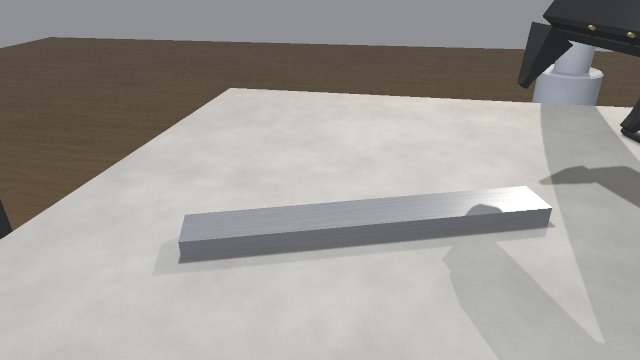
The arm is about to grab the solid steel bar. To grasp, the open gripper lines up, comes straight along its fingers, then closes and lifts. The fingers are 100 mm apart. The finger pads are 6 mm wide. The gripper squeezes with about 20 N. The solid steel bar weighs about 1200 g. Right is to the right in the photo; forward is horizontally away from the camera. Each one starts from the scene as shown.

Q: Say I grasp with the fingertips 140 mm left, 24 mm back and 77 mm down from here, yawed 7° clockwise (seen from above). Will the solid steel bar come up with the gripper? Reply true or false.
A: true

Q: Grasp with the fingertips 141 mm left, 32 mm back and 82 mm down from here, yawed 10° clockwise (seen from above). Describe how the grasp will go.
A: It's held firmly, and lifts cleanly.
